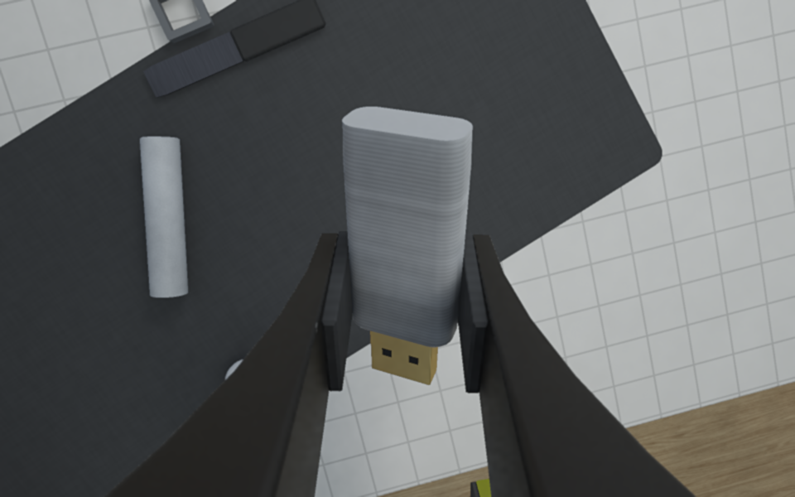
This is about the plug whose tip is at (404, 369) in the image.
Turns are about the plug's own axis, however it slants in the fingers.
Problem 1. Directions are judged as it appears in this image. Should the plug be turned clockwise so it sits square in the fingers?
no
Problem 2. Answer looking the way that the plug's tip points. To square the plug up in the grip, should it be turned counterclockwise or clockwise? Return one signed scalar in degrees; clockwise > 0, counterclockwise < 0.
-20
